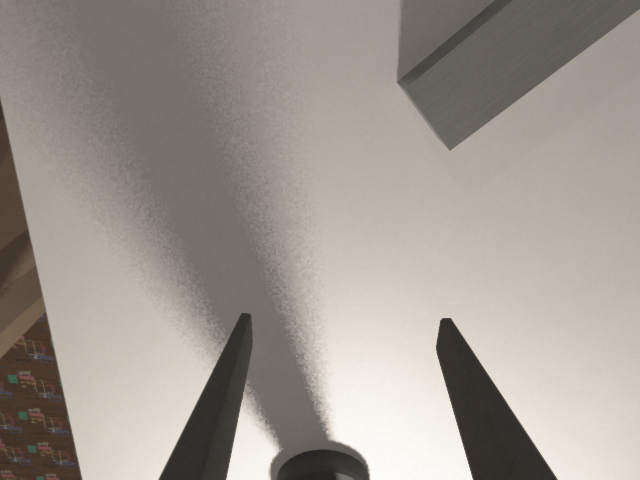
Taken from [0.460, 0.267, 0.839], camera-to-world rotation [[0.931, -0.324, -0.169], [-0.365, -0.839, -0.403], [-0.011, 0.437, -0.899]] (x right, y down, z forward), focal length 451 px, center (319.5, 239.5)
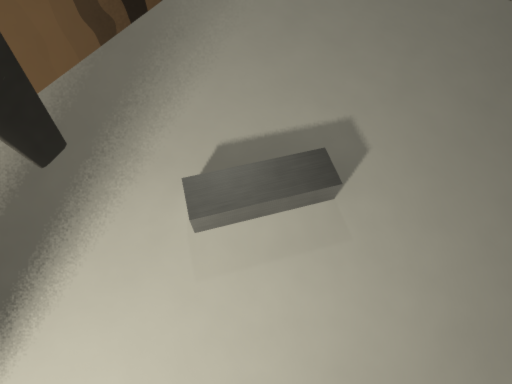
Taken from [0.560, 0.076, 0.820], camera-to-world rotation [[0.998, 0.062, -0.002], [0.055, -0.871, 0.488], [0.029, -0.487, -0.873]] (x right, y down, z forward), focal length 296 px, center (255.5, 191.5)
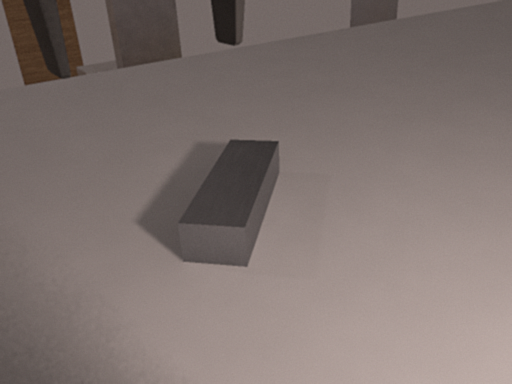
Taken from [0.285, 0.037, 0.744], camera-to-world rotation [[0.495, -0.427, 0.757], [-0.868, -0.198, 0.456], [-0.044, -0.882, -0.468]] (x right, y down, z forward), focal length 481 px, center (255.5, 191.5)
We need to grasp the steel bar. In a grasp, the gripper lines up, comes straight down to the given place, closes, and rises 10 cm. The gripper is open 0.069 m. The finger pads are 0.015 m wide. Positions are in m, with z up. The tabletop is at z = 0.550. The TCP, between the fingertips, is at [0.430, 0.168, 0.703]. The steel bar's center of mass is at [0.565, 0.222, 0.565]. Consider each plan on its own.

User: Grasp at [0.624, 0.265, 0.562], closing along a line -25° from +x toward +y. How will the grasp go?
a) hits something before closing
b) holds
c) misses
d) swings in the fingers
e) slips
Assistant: e

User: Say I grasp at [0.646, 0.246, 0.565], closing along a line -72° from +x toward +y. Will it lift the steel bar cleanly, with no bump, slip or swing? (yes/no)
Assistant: no

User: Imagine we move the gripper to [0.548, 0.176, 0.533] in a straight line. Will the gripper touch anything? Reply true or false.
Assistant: true

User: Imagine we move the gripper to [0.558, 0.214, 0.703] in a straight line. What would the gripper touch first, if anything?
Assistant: Nothing
